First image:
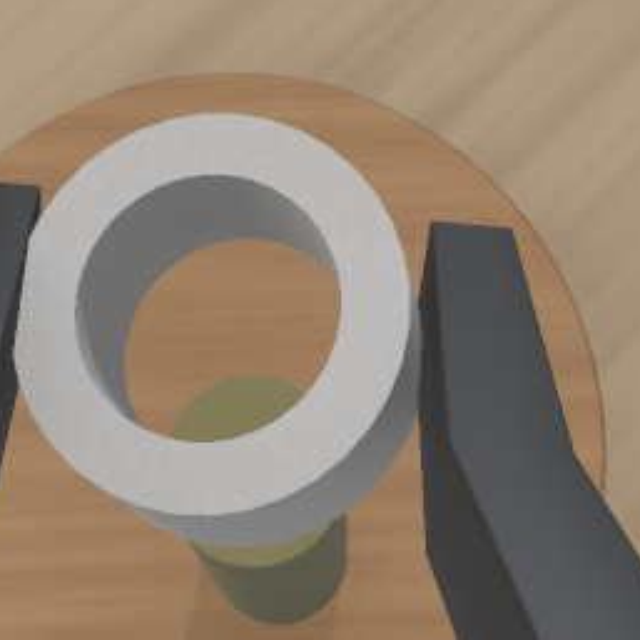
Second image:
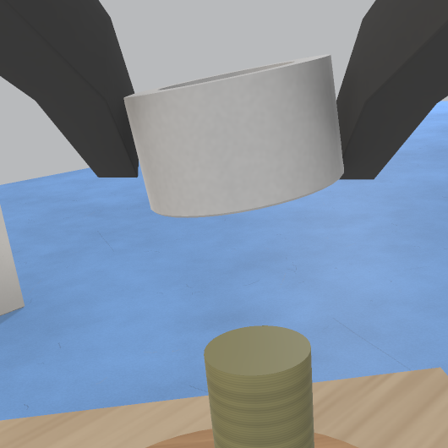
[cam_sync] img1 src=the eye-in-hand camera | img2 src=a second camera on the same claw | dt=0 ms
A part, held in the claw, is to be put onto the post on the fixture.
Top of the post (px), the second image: (257, 348)
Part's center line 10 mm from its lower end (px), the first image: (219, 322)
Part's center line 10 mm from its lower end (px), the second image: (232, 114)
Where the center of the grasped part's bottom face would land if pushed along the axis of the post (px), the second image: (257, 335)
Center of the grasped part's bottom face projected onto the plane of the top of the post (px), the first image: (258, 418)
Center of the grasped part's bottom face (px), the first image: (242, 356)
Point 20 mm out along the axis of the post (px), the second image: (247, 216)
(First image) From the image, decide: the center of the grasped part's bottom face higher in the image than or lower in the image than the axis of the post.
Higher
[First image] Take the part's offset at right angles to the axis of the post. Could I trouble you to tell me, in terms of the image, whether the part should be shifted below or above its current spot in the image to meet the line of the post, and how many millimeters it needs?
Below, 4.3 mm
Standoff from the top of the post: 22.9 mm
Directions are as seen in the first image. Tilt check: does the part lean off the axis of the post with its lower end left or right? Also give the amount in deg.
6 degrees right
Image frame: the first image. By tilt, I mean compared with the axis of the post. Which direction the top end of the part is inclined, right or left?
It is inclined to the left.
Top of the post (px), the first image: (253, 469)
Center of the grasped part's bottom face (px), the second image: (246, 187)
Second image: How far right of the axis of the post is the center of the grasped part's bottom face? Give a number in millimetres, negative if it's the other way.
0.2
